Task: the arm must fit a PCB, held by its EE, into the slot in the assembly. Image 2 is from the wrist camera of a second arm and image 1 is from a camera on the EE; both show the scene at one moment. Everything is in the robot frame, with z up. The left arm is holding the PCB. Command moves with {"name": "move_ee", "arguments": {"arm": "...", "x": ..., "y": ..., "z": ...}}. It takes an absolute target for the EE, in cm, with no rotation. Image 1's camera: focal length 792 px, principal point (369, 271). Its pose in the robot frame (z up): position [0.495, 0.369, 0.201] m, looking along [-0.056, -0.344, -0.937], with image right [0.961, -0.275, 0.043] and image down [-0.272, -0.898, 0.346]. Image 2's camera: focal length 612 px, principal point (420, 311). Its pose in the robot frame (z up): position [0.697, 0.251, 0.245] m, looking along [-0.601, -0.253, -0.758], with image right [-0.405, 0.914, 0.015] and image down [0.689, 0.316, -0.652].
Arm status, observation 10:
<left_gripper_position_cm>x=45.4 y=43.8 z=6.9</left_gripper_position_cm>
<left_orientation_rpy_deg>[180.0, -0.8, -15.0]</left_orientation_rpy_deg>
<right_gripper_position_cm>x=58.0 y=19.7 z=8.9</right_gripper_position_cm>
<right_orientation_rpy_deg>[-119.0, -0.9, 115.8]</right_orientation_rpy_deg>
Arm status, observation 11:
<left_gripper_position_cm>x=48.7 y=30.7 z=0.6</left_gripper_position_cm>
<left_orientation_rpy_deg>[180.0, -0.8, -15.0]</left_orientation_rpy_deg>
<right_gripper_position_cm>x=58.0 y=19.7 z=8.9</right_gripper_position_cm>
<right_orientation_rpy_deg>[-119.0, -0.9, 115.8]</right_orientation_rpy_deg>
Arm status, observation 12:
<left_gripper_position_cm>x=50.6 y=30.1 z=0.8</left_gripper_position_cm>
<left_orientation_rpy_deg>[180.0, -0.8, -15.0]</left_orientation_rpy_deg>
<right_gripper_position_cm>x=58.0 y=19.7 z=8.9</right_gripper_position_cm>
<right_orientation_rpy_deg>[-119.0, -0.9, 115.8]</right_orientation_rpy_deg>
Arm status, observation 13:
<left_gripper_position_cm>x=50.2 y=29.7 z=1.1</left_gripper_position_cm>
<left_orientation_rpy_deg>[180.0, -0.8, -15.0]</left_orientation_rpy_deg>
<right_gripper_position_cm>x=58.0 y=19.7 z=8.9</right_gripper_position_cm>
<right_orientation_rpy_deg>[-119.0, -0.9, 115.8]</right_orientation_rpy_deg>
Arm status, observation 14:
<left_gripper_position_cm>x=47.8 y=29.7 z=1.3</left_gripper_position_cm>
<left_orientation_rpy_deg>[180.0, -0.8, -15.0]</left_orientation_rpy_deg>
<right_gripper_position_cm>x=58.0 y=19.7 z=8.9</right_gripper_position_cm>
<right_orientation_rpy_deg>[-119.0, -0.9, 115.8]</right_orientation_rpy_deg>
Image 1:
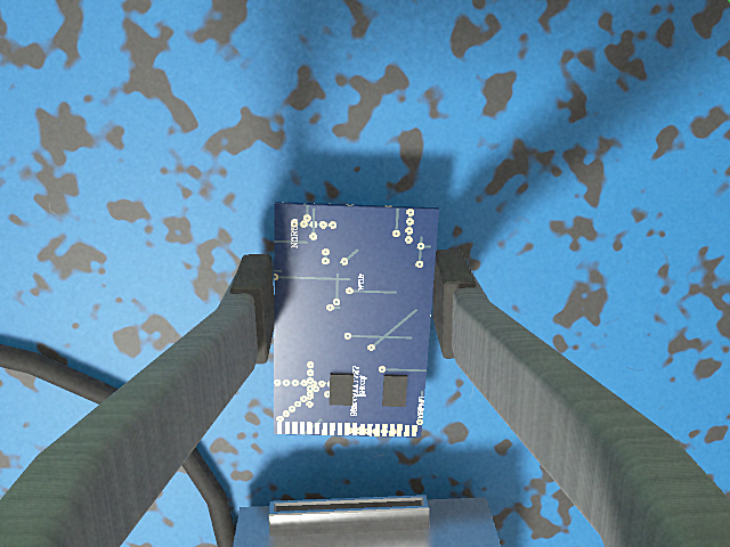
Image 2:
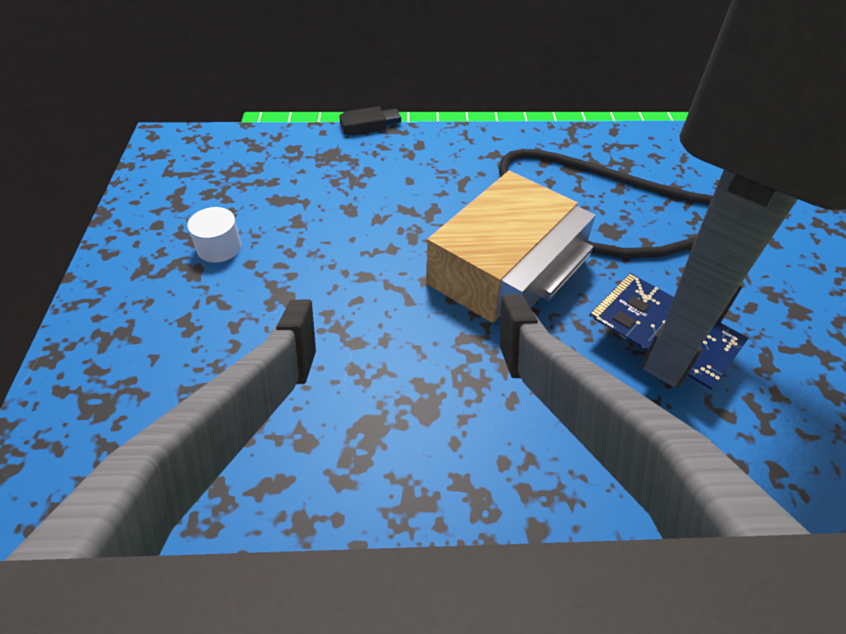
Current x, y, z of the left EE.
x=47.8 y=29.7 z=1.3

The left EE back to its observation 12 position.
{"name": "move_ee", "arguments": {"arm": "left", "x": 50.6, "y": 30.1, "z": 0.8}}

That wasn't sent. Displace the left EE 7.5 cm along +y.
{"name": "move_ee", "arguments": {"arm": "left", "x": 47.8, "y": 37.2, "z": 1.3}}
